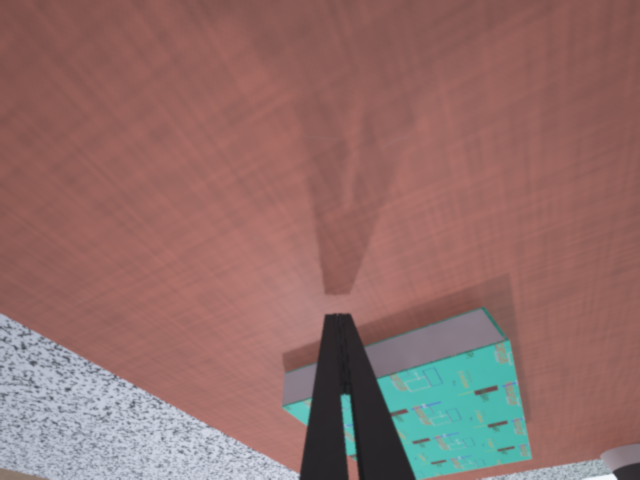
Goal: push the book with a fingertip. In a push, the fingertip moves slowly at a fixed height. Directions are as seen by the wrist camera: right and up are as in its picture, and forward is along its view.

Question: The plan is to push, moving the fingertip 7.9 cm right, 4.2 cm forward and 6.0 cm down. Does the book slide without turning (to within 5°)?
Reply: No.

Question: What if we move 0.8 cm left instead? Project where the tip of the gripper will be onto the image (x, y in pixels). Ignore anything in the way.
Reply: (323, 318)
